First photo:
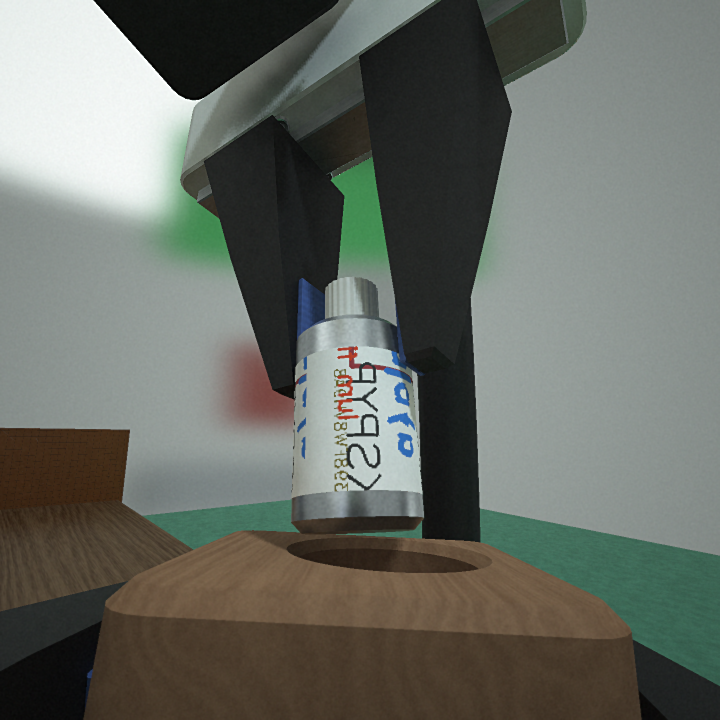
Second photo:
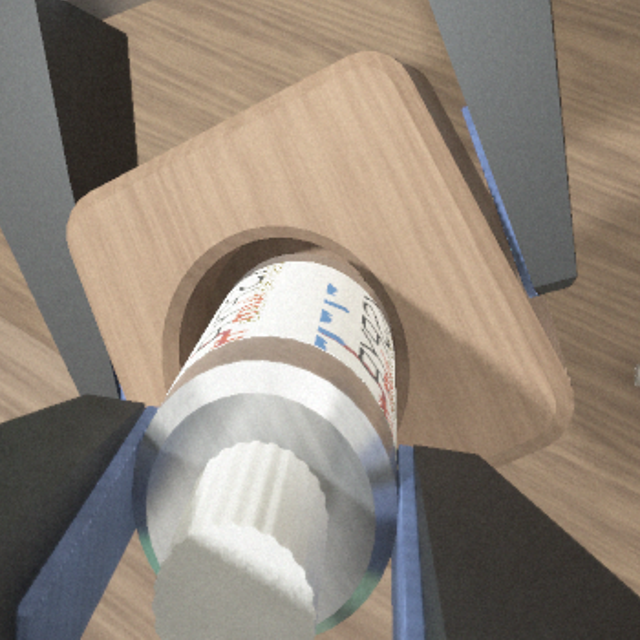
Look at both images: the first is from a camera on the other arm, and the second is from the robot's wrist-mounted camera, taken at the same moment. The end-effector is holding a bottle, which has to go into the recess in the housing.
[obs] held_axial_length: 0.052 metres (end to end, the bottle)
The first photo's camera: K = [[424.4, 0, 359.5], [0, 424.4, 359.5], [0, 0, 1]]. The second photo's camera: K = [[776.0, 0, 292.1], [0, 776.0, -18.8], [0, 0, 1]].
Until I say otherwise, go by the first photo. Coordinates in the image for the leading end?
[358, 532]

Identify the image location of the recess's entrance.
[387, 551]

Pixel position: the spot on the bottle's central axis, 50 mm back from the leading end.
[351, 301]

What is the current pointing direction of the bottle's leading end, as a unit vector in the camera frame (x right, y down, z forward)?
[0.03, 0.92, -0.40]

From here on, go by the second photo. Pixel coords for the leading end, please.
[304, 339]

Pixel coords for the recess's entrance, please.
[280, 359]

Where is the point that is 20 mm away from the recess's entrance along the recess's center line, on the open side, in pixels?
[237, 410]

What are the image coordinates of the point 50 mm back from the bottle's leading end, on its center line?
[239, 587]

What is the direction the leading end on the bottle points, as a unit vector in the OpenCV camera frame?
[0.12, 0.07, 0.99]

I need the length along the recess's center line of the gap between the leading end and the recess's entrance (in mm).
3.3 mm

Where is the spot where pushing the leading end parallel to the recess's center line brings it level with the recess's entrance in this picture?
[310, 332]

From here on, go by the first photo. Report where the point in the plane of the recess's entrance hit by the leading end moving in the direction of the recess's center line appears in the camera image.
[357, 551]

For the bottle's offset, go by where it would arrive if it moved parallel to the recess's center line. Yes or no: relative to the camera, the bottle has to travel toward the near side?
No

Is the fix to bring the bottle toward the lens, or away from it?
Away from the lens, 1.8 mm.

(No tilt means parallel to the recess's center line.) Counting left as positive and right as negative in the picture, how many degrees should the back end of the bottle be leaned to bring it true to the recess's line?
-5°

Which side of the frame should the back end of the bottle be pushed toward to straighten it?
Right

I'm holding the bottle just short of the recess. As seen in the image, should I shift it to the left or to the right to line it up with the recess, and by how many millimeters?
To the right, 5.7 mm

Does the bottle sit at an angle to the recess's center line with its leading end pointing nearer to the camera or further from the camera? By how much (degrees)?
nearer, 7 degrees
